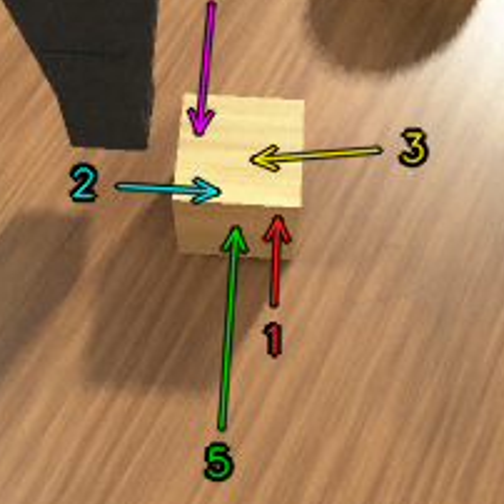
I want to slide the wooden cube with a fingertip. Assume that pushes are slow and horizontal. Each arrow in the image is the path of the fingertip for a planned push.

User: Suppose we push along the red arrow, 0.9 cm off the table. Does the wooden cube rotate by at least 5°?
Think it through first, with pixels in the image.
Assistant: The push goes from (273, 304) to (277, 219).
In the image, it goes mostly up.
The center of mass is at (239, 178). Projected to the push's height, it's at (239, 189).
The push's line passes right of the center of mass.
Pushing up, right of the center of mass, turns it counterclockwise.
Answer: Yes.
